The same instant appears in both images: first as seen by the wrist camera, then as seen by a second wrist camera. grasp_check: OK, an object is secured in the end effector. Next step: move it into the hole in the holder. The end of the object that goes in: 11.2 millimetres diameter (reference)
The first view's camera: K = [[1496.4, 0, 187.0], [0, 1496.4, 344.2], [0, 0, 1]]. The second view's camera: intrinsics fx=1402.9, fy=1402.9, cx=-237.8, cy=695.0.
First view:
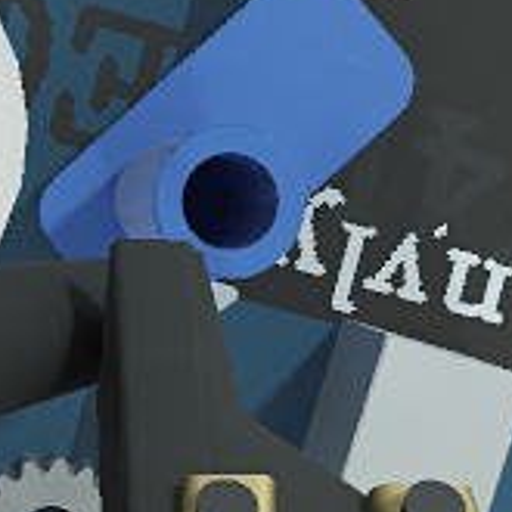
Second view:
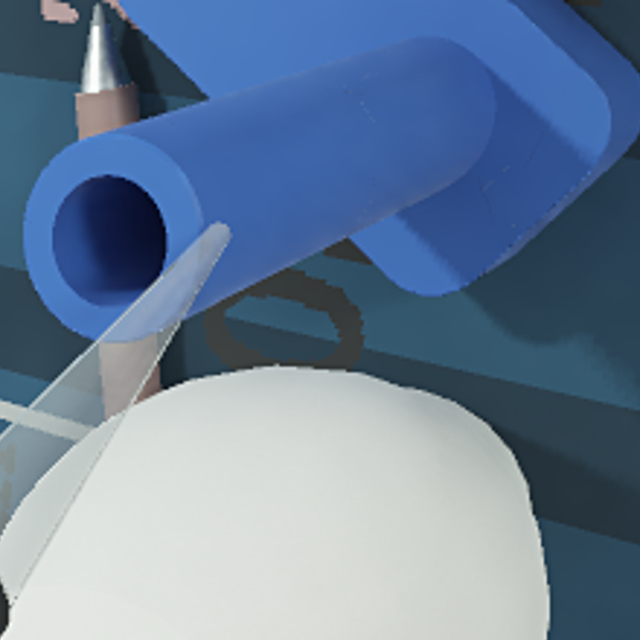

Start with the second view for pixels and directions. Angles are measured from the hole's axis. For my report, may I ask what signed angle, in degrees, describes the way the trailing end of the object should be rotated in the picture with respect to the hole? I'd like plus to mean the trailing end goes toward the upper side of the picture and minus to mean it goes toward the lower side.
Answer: +19°
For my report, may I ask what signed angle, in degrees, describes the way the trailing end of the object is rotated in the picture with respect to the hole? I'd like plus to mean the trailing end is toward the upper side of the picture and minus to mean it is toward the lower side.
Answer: -19°
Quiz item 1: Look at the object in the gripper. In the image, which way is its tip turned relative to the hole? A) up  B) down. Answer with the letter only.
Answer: A
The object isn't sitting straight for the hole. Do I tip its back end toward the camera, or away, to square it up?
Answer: Toward
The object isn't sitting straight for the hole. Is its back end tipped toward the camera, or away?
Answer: Away
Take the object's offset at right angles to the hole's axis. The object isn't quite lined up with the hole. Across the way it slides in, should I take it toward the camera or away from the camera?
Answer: away
